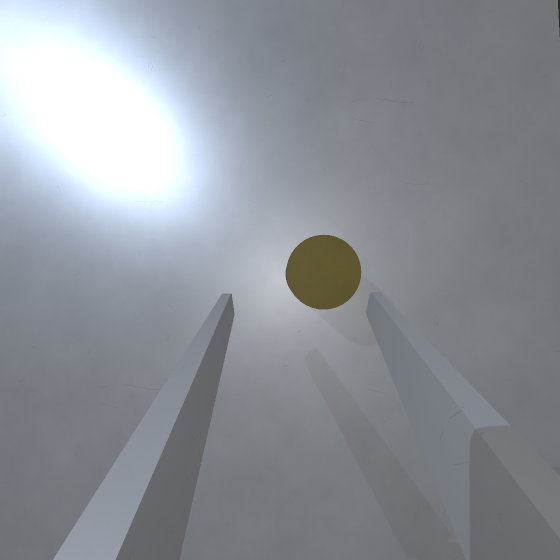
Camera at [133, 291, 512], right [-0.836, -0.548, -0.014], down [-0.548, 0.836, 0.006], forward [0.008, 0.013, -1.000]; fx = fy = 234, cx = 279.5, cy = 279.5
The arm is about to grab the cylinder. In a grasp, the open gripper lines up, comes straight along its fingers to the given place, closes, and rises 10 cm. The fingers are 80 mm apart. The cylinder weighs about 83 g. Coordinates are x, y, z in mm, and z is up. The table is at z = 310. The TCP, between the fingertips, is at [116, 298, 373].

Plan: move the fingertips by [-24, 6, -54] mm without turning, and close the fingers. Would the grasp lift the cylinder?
No.
